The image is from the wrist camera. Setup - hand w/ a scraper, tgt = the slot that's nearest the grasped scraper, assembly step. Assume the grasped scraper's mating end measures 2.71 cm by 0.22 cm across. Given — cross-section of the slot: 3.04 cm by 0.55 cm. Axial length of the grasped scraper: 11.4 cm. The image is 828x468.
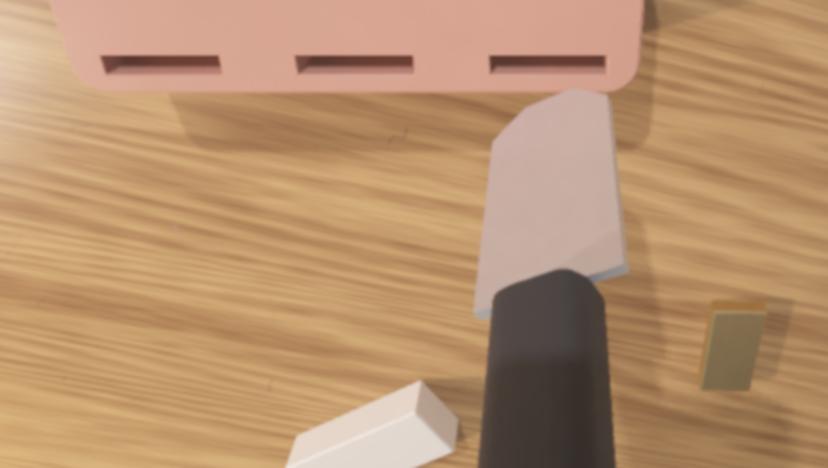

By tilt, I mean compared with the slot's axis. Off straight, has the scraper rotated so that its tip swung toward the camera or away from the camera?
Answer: Toward the camera

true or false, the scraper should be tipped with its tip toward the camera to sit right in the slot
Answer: false

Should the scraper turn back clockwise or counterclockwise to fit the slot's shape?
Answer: clockwise

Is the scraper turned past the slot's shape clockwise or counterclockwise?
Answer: counterclockwise

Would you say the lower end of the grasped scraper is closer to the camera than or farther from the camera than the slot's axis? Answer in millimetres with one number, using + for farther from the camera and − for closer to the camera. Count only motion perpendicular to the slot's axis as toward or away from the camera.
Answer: -4.4

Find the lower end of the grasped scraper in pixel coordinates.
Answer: [550, 99]

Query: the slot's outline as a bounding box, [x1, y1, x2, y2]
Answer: [489, 55, 607, 75]

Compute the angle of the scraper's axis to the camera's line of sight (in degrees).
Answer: 37.2

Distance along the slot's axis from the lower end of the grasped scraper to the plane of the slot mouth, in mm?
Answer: 27.4 mm

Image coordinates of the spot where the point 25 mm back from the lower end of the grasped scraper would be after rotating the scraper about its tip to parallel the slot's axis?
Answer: [552, 161]

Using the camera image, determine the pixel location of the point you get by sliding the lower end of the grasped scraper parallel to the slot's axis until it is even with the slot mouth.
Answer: [549, 49]

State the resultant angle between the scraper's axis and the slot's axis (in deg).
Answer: 9.6
